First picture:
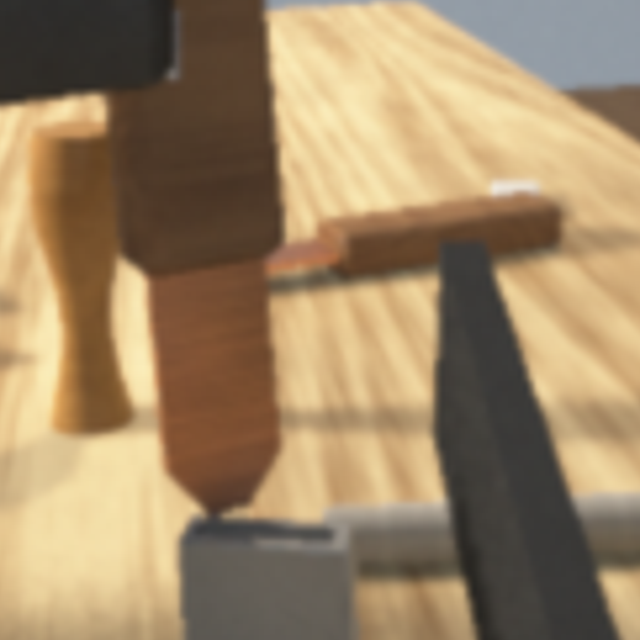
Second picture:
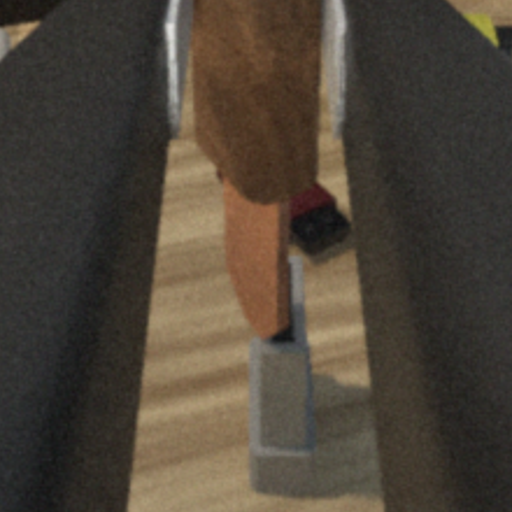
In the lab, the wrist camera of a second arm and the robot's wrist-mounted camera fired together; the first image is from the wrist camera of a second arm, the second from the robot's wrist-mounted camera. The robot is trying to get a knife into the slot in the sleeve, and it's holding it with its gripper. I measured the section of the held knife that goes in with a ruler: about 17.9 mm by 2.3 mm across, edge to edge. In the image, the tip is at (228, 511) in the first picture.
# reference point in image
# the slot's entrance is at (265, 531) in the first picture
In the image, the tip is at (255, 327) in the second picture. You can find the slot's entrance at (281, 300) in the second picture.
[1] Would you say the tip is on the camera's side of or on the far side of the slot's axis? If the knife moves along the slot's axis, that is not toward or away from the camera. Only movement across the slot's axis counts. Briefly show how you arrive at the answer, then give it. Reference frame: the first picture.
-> The first picture: tip at (228, 511), slot at (265, 531)
The second picture: tip at (255, 327), slot at (281, 300)
Let g be the gap along the axis, d the offset away from the first picture's camera, and s the offset to the right in the first picture
s ≈ -5.3 mm
In the first picture it looks 3.0 mm out along the axis: 0.9 g + 0.44 d + 0.01 s = 3.0
In the second picture it looks -4.7 mm across the axis (right is positive): -0.96 d - 0.27 s = -4.7
Solving: g = 0.3 mm, d = 6.4 mm
So: Far side
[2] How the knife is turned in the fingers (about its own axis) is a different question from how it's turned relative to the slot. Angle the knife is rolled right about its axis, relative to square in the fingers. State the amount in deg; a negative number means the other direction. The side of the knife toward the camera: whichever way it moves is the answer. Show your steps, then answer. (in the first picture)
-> Across its tip, its midline runs from (207, 515) to (248, 506)
Square in the fingers, that would run from (207, 510) to (248, 511)
So it's rolled about 32° right
So: 32
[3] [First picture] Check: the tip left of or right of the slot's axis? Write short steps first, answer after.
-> Tip at (228, 511), slot at (265, 531)
Gap along the axis ≈ 0.3 mm
Pushed straight in, it lands at (228, 512)
Its miss has a component of 36.5 px left
Scale that way ≈ 6.92 px/mm
Offset = 36.5 / 6.92 = 5.3 mm
So: Left
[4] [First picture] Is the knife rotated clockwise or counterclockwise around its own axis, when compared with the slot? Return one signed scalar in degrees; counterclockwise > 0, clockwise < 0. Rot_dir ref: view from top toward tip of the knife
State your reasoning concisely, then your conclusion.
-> Across its tip, its midline runs from (207, 515) to (248, 506)
Matched to the slot, that would run from (207, 510) to (248, 511)
So it's rolled about 32° counterclockwise
So: 32
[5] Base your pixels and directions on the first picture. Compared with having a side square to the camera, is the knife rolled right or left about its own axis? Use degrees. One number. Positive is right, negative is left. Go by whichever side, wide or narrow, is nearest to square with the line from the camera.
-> 16
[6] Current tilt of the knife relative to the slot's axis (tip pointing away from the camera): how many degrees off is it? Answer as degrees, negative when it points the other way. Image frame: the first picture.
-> -1
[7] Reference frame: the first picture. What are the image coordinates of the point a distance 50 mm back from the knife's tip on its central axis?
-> (196, 177)
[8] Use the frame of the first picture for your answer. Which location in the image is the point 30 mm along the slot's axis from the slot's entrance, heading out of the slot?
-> (255, 328)
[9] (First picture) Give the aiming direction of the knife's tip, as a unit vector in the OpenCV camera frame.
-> [0.09, 0.99, 0.11]
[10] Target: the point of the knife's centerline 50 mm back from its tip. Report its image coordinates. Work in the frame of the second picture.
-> (254, 106)
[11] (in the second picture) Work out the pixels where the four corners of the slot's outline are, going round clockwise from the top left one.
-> (269, 262), (291, 262), (295, 342), (271, 342)
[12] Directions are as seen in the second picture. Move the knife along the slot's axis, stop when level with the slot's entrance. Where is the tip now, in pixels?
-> (255, 328)
